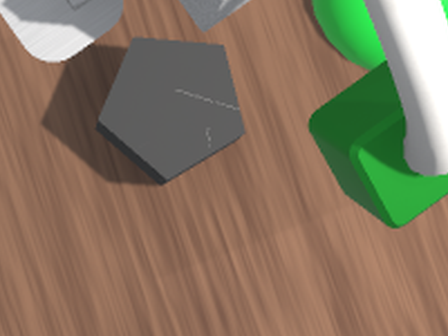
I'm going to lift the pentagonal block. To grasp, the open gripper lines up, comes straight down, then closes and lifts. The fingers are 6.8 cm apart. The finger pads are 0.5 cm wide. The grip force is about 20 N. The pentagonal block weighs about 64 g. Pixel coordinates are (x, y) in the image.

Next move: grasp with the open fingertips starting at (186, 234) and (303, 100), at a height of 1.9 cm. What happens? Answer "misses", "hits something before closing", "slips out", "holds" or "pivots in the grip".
misses
